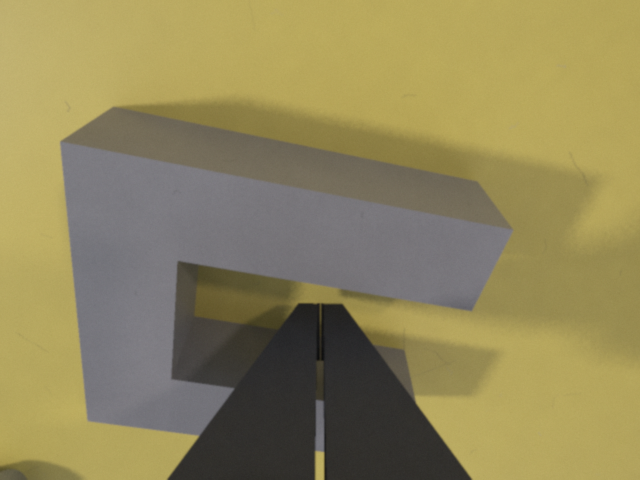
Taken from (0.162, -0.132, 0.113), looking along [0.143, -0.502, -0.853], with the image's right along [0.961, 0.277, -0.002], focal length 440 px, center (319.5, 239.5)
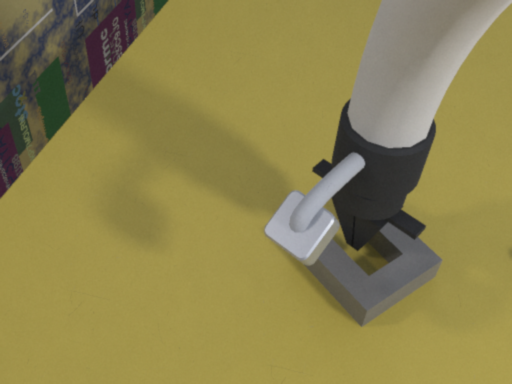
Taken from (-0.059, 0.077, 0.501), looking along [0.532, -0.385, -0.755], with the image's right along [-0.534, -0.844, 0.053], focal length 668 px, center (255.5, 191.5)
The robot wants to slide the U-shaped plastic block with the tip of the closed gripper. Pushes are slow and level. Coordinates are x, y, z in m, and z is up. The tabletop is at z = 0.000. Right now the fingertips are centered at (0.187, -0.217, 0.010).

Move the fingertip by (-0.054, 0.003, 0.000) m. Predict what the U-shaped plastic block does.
It slides along with almost no turn.

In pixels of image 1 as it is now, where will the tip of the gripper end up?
(139, 260)

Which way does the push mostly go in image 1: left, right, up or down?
left

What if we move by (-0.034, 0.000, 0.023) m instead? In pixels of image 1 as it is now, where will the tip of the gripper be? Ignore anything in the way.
(189, 340)

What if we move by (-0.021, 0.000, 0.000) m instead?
(251, 293)
